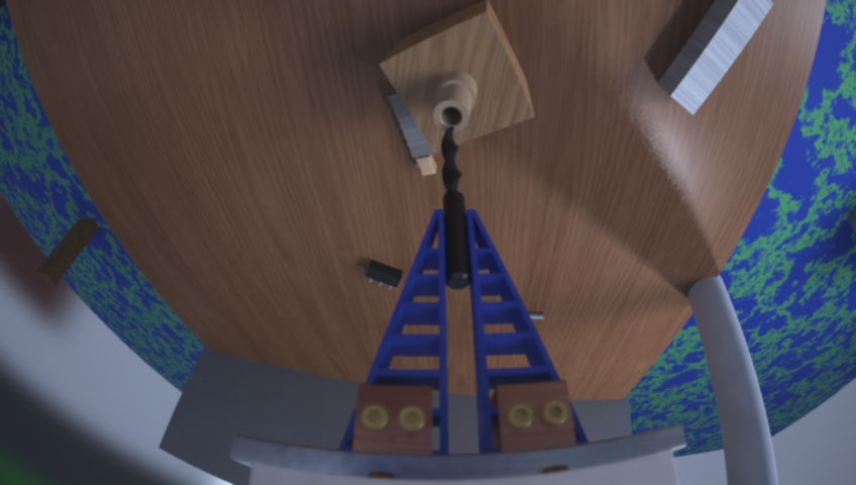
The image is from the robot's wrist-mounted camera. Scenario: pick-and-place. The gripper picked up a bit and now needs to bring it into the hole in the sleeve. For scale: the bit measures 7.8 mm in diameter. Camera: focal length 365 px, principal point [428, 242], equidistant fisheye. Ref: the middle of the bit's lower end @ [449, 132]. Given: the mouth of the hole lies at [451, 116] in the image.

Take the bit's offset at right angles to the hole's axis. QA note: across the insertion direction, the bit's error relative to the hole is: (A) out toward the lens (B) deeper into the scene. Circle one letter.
B

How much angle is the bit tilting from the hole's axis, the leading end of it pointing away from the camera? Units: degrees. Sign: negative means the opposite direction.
-1

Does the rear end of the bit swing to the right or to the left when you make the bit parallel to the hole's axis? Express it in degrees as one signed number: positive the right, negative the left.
-9

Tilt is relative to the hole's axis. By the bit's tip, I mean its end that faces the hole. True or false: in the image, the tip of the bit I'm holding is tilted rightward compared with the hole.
False
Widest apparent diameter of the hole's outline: 21 px
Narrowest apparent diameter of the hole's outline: 18 px
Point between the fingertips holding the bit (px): [454, 217]
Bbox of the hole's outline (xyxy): [440, 107, 461, 125]
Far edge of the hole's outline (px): [448, 125]
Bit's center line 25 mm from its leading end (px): [451, 163]
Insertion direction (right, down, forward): [0.15, -0.69, 0.70]
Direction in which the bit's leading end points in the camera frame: [0.01, -0.73, 0.68]
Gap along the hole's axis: 0.4 mm
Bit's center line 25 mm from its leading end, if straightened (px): [442, 160]
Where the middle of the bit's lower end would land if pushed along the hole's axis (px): [449, 132]
